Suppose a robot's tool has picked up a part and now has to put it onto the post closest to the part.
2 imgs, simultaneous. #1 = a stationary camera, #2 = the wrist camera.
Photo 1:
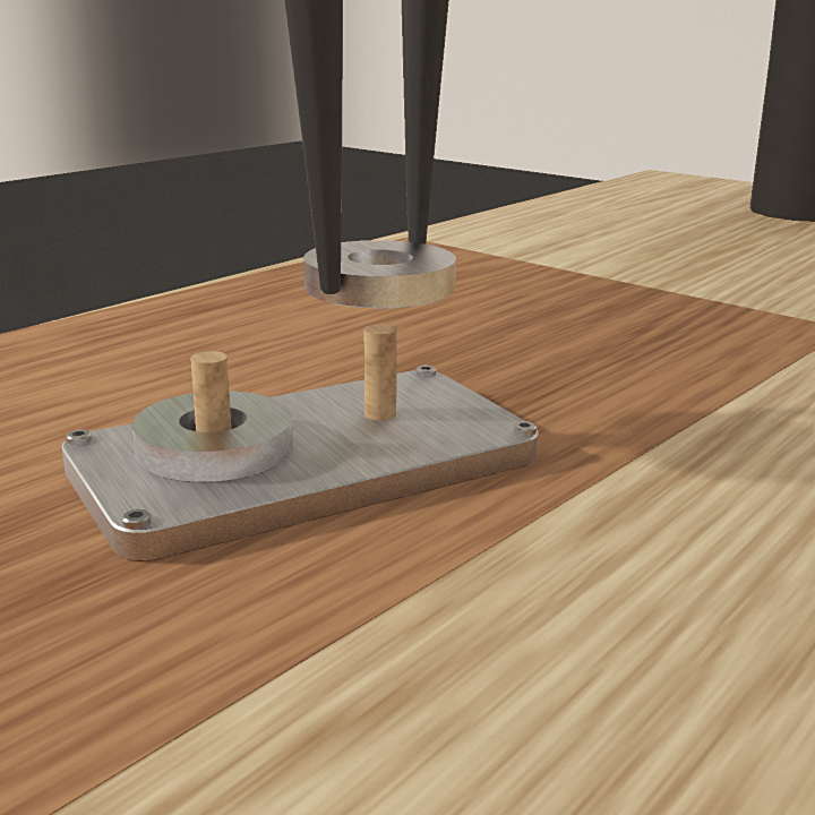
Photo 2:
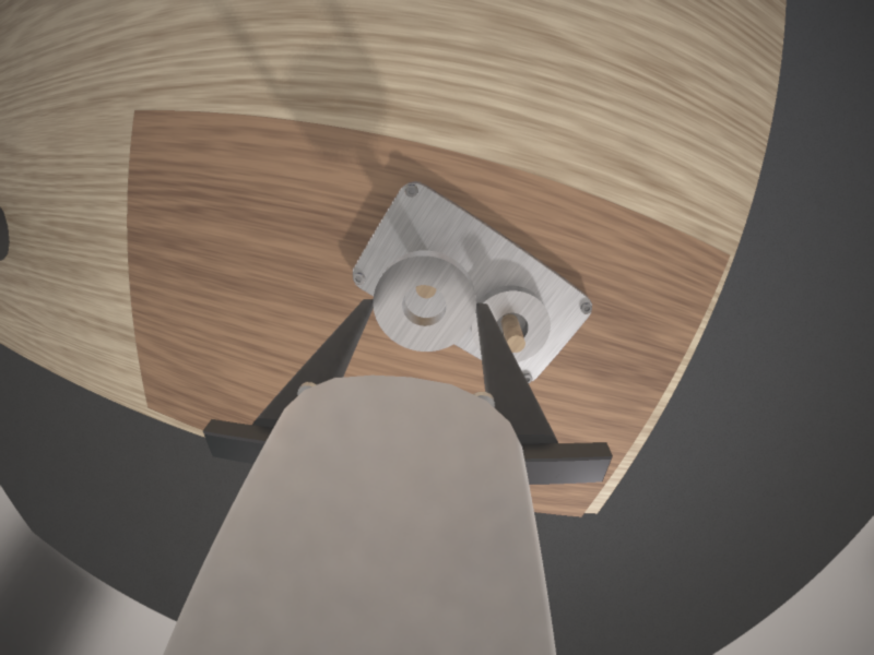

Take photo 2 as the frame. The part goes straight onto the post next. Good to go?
Yes. It's lined up and straight, so slide it straight on.
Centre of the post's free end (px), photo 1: [380, 328]
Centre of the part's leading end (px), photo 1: [379, 287]
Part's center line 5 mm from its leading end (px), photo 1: [379, 270]
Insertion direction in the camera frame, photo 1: [-0.01, 0.92, 0.38]
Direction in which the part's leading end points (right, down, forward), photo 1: [-0.01, 0.93, 0.38]
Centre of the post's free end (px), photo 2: [426, 288]
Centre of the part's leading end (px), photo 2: [425, 298]
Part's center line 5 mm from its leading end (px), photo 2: [424, 302]
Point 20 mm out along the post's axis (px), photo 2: [422, 304]
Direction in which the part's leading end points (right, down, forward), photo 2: [0.05, -0.43, 0.90]
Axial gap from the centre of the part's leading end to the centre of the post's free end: 12.8 mm
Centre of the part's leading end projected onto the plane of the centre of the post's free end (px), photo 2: [427, 288]
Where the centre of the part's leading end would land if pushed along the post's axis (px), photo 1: [379, 329]
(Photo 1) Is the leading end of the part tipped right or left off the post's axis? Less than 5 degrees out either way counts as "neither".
neither
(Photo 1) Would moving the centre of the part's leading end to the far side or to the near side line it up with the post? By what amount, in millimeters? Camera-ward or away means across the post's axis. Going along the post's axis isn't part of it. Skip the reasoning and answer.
Far side, 0.8 mm
